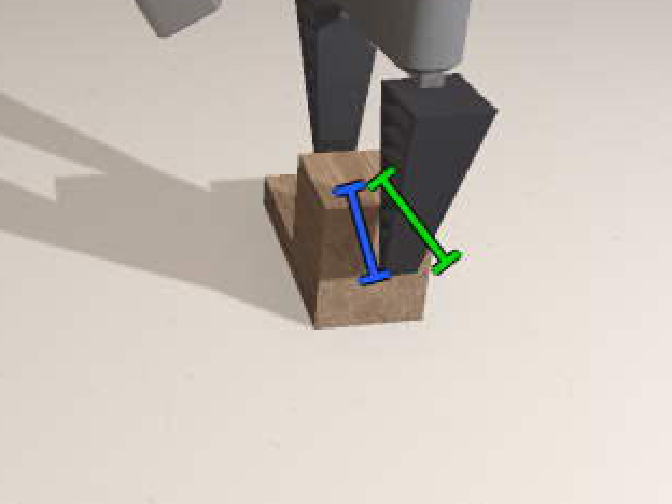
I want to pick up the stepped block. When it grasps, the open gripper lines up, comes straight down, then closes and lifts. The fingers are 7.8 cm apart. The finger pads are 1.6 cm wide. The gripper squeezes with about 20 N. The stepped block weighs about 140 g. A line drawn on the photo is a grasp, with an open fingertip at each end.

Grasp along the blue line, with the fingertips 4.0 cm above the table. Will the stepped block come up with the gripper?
Yes.
